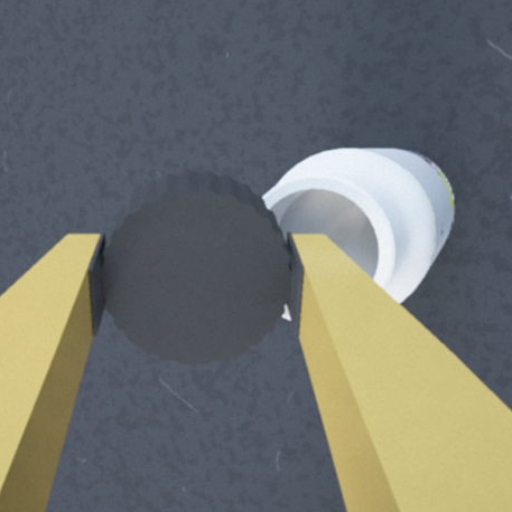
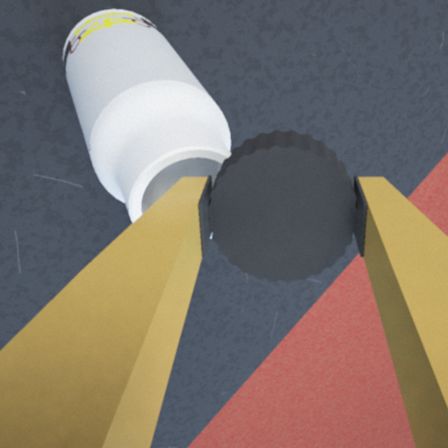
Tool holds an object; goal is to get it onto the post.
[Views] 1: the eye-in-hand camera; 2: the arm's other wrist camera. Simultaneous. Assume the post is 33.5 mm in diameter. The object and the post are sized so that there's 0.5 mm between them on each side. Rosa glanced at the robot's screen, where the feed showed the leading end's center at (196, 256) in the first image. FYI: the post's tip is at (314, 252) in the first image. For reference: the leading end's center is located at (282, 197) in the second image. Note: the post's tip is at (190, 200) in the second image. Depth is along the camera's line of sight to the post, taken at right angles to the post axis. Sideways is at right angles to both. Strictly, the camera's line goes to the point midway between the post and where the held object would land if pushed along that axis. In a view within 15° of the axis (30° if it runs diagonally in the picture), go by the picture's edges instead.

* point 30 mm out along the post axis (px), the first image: (270, 276)
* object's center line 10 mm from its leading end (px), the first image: (196, 274)
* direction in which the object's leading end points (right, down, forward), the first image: [0.00, -0.42, 0.91]
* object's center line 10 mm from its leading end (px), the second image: (282, 212)
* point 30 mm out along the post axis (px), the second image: (227, 270)
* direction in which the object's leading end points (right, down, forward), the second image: [0.00, -0.42, 0.91]
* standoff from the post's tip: 10.1 mm
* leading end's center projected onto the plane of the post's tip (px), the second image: (268, 178)
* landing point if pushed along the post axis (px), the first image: (214, 249)

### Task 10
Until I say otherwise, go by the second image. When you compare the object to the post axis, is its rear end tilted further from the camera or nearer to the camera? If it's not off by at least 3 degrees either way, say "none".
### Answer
nearer

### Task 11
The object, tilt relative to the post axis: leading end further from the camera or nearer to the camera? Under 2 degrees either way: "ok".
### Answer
further

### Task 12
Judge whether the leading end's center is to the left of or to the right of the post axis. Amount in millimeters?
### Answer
22.0 mm right

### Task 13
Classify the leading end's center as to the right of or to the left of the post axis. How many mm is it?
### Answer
22.0 mm right

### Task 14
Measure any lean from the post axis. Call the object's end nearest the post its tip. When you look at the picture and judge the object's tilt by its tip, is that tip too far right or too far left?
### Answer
The tip is too far right.

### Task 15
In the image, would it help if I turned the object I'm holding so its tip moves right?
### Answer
No
